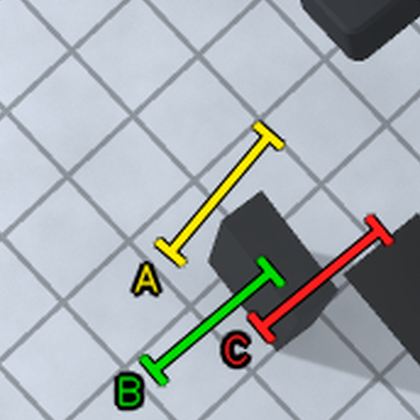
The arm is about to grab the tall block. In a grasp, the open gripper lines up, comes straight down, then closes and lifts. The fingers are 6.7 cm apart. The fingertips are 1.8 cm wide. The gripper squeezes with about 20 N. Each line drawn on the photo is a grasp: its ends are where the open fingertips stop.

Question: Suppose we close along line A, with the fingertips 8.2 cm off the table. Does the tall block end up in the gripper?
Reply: No
